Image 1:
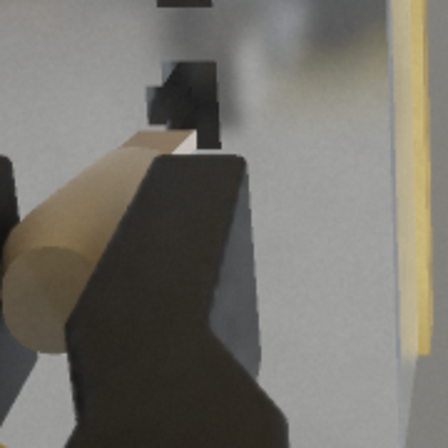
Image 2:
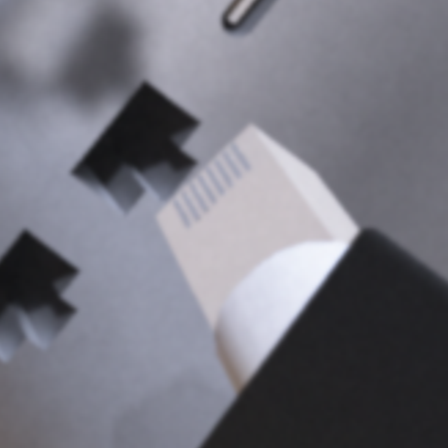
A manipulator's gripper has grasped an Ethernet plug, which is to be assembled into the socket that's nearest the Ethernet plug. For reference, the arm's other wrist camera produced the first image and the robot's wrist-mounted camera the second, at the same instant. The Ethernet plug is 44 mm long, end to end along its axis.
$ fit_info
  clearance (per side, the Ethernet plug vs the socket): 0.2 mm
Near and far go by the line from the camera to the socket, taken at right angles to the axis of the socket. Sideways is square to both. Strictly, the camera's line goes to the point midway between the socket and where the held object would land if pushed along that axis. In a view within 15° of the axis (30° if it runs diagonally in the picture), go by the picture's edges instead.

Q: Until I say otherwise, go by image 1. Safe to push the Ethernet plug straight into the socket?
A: Not yet. Swing the Ethernet plug's rear end 5° right and 8° to the far side, pivoting on its tip. Move the Ethernet plug 2.3 mm left and 3.1 mm to the near side. Then slide it straight in.
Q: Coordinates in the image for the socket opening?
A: (191, 105)
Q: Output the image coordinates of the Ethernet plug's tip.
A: (169, 177)
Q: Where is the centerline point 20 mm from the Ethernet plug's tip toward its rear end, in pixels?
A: (125, 224)
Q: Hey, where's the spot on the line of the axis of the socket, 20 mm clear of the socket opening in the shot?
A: (152, 166)
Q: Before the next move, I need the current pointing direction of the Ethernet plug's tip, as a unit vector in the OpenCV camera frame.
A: [-0.01, -0.12, 0.99]
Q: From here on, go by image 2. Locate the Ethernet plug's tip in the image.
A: (232, 192)
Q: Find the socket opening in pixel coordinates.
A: (135, 148)
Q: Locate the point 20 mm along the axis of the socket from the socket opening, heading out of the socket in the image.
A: (243, 271)
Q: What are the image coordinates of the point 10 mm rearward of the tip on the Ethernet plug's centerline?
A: (285, 277)
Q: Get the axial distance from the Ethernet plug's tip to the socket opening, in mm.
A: 14.1
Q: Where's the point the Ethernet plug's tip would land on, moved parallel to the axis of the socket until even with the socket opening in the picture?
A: (157, 115)
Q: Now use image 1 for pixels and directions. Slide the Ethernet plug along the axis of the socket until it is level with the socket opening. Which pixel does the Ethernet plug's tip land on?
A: (195, 133)
